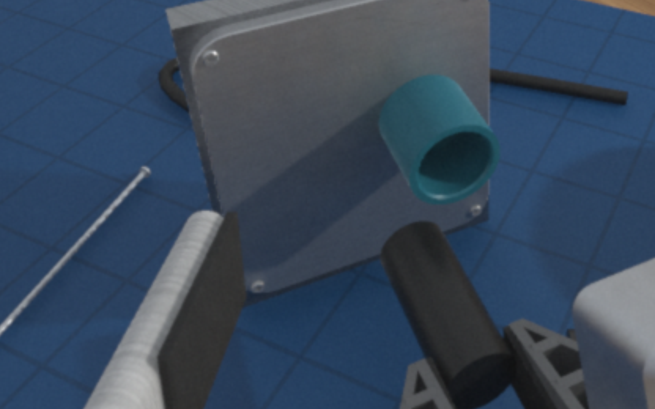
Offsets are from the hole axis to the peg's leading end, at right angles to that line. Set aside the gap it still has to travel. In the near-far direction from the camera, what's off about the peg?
It's too far from the camera.

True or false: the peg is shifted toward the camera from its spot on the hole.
False

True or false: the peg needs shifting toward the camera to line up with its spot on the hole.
True

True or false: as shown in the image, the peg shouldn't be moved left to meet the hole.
True

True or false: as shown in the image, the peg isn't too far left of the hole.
False
